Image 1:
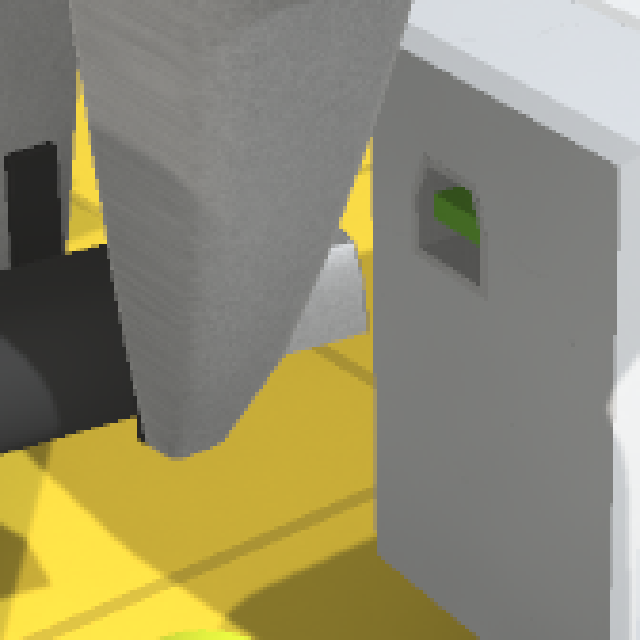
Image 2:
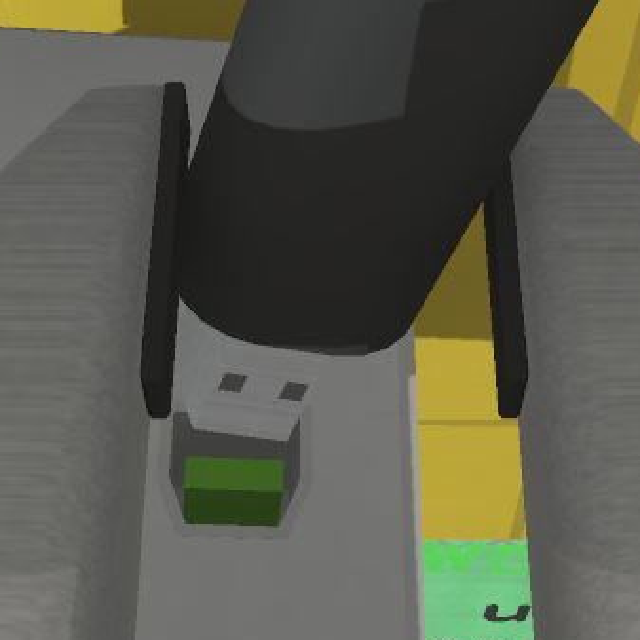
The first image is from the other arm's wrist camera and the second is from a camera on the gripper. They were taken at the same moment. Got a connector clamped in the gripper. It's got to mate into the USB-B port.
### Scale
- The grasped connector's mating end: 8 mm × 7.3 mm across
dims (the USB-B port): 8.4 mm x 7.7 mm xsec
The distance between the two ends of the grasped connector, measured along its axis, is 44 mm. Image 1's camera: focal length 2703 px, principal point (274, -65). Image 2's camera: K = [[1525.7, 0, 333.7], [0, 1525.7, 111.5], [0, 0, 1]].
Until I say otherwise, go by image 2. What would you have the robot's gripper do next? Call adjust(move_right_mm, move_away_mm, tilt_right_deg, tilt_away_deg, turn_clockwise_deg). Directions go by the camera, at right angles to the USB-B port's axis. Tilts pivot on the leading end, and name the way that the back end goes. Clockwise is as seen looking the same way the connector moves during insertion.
adjust(0.1, -1.0, -11, -5, 0)
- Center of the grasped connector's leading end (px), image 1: (345, 267)
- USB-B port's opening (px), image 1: (449, 222)
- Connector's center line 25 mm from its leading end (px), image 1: (35, 351)
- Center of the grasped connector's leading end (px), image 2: (241, 383)
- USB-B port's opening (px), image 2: (234, 468)
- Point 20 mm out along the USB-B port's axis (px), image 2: (249, 312)
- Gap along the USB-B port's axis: 0.010 m
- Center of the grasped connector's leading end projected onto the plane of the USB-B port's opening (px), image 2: (234, 454)
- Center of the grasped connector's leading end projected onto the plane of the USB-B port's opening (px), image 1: (449, 234)
